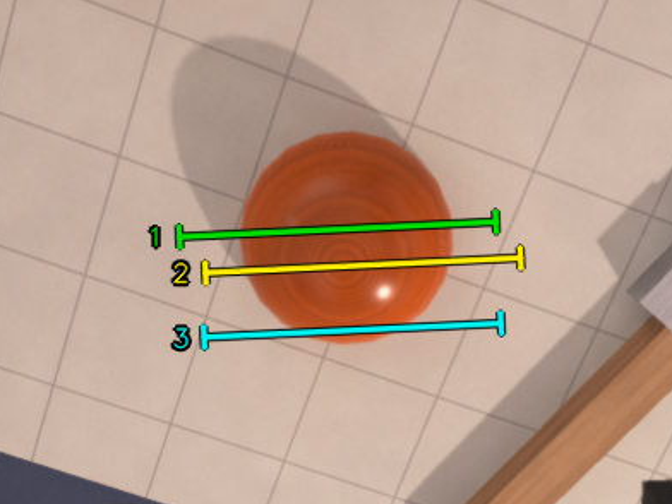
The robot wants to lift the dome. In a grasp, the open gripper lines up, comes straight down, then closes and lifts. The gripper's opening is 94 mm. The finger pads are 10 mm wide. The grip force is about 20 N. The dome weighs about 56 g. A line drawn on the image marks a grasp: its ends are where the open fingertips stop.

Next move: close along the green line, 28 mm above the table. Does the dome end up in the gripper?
No.
